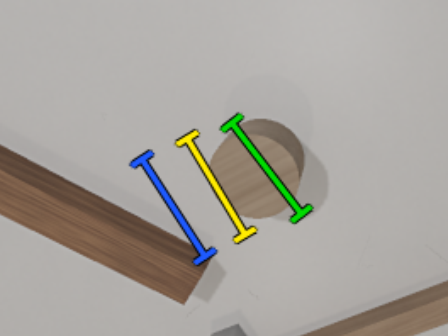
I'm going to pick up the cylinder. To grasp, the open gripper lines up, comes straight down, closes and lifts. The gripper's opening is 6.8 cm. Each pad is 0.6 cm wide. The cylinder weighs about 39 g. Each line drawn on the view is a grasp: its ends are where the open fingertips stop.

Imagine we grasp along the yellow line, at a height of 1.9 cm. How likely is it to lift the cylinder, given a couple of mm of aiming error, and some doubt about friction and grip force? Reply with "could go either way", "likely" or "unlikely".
unlikely
